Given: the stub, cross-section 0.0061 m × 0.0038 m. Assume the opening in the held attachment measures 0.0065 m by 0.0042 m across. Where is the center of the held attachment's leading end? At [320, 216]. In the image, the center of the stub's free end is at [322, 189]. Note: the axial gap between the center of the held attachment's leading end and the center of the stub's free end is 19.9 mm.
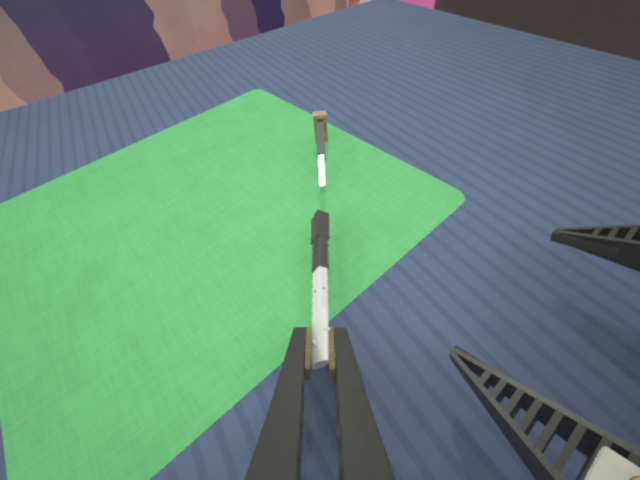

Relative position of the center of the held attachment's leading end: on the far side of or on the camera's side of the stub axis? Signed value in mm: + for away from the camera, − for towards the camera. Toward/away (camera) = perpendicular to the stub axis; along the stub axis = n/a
4.0
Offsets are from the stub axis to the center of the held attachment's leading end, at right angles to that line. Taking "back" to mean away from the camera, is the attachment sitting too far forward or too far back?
too far back
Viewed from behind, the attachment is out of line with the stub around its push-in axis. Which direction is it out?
Clockwise
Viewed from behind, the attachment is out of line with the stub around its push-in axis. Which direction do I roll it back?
Counterclockwise
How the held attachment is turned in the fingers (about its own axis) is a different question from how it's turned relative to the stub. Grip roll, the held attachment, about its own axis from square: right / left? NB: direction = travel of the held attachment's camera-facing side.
right
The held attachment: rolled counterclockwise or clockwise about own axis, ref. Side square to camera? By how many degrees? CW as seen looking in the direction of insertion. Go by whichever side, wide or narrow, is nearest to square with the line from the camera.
24° clockwise
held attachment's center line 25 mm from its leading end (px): [320, 248]
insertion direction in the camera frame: [-0.02, -0.80, 0.60]
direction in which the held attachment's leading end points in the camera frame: [0.00, -0.80, 0.60]
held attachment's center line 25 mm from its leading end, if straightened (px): [320, 248]
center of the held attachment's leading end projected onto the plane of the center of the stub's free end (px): [319, 194]
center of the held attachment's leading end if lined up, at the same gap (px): [323, 211]
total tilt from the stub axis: 1°
